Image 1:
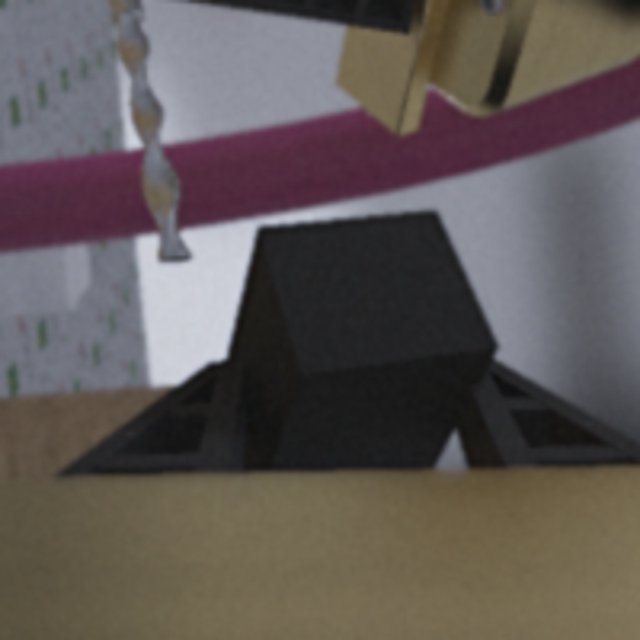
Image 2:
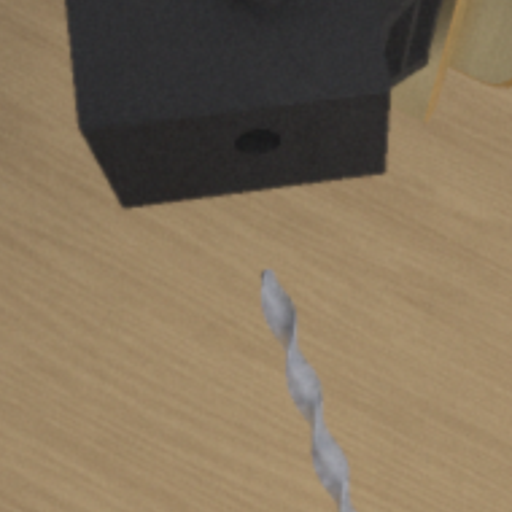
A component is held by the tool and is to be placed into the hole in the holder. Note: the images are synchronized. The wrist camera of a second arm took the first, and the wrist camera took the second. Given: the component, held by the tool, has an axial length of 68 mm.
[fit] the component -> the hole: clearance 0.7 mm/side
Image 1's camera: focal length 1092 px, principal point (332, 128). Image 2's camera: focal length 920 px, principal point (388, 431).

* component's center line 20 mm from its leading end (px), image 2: (311, 406)
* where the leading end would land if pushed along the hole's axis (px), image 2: (257, 207)
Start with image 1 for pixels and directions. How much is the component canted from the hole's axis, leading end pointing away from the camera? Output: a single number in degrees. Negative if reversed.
9
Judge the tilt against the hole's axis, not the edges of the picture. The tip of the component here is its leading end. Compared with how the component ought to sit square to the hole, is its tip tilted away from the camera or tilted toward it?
Away from the camera
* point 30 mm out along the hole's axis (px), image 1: (276, 126)
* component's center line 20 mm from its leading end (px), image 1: (149, 124)
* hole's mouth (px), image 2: (258, 142)
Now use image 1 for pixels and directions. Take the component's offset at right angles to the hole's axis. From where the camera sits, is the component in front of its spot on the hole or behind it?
in front
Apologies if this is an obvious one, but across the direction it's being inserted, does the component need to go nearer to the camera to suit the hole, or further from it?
further
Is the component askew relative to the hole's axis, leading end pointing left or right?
left
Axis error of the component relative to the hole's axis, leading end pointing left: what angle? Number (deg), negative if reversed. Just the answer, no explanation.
3
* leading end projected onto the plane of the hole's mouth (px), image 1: (193, 332)
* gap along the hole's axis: 10.5 mm
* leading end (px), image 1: (176, 260)
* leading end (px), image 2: (267, 275)
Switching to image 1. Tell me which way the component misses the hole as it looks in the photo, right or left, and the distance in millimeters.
Left, 17.0 millimeters
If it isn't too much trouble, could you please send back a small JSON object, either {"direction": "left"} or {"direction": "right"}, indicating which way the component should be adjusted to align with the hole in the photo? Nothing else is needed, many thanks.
{"direction": "right"}
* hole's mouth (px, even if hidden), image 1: (339, 305)
